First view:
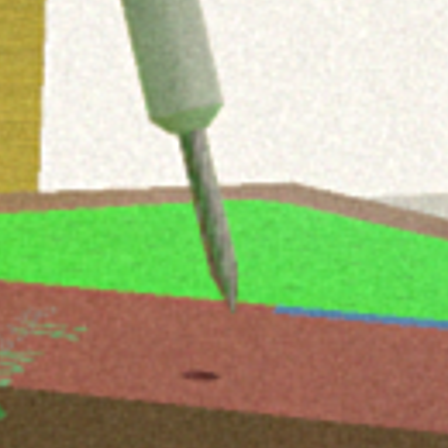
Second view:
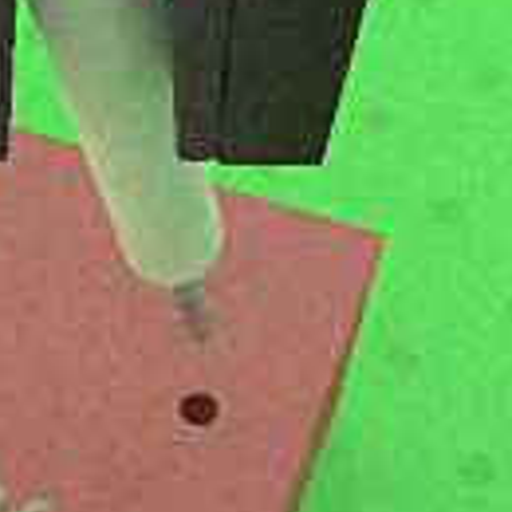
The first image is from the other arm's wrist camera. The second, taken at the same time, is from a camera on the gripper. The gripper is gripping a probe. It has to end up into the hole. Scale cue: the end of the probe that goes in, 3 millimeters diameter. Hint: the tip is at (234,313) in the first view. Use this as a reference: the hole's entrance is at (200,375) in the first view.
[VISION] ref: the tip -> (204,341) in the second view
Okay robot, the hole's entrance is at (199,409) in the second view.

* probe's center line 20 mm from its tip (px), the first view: (188,120)
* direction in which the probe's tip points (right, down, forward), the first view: [0.23, 0.97, 0.03]
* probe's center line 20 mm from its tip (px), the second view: (174,243)
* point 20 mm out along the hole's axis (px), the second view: (216,270)
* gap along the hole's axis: 6.5 mm
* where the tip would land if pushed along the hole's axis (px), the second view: (199,383)
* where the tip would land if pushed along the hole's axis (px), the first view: (229,376)

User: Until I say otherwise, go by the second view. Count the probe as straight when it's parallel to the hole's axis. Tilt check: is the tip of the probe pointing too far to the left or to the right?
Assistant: right

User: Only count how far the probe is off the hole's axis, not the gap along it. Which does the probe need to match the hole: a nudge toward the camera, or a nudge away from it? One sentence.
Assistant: It needs a nudge toward the camera.

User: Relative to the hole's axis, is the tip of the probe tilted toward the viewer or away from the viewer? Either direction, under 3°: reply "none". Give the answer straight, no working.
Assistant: away

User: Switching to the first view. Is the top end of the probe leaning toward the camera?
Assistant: No

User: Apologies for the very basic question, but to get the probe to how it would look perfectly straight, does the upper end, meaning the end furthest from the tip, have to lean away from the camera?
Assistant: No
